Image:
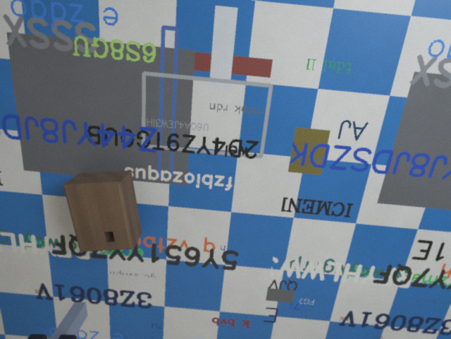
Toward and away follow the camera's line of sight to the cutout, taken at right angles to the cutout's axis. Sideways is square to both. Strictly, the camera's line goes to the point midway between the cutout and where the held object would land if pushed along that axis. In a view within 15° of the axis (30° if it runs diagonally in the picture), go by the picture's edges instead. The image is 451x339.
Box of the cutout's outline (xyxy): [104, 231, 114, 242]
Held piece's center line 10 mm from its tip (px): (70, 326)
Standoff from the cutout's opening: 55.3 mm
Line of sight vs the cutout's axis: 37.7°
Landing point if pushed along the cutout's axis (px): (121, 241)
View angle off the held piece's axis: 47.0°
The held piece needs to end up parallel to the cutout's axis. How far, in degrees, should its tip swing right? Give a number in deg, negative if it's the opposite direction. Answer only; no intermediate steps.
-1.6
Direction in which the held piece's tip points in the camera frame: [0.02, -0.28, 0.96]
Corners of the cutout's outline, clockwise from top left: (104, 232), (112, 231), (114, 242), (106, 242)
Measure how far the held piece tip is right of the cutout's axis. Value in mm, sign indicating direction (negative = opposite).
7.6
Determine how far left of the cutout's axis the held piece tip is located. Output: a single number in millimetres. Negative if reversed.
-7.6
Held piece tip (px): (81, 308)
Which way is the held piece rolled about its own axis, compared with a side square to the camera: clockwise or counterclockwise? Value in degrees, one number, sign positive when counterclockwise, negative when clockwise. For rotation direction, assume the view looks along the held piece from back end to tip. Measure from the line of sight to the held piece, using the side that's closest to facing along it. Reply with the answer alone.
33.2
